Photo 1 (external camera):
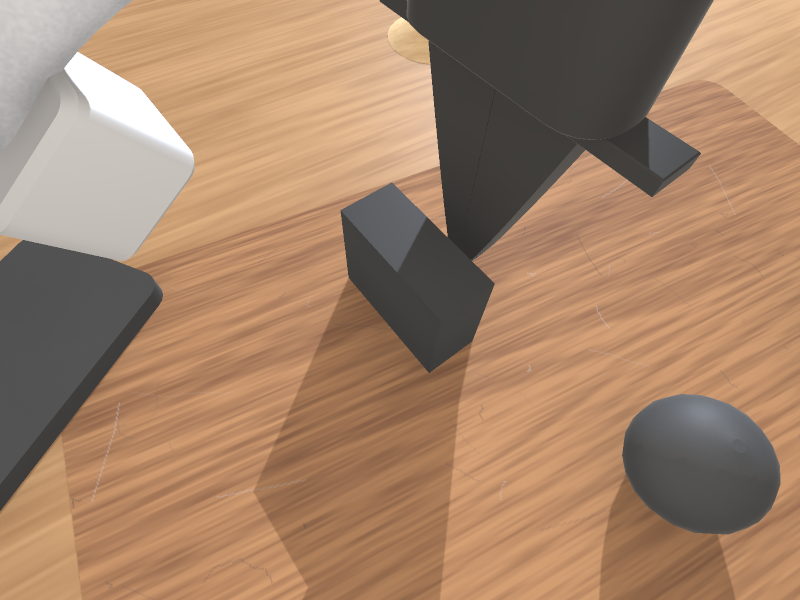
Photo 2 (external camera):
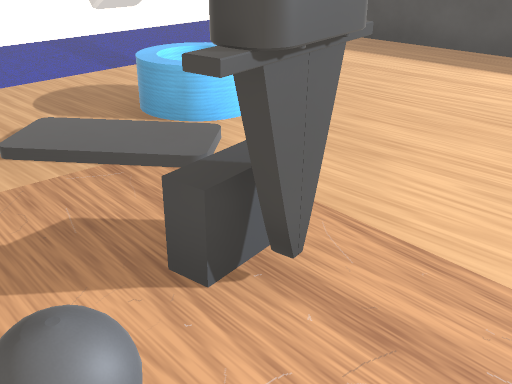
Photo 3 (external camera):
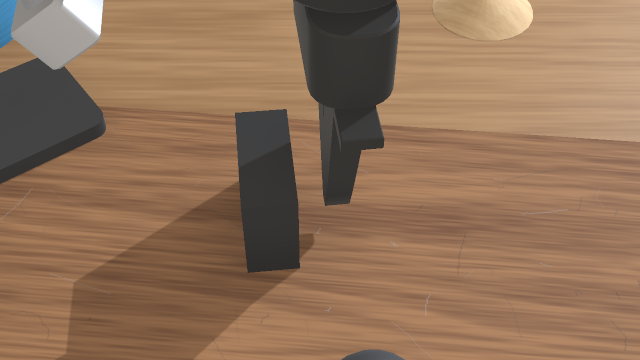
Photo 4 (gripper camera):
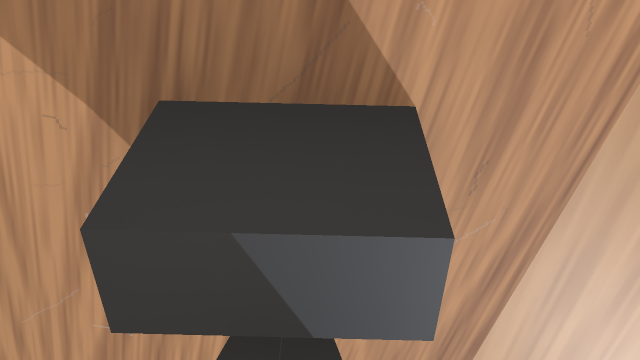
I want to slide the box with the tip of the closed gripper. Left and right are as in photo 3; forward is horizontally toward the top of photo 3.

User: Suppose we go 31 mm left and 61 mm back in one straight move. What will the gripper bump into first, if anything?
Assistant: The box
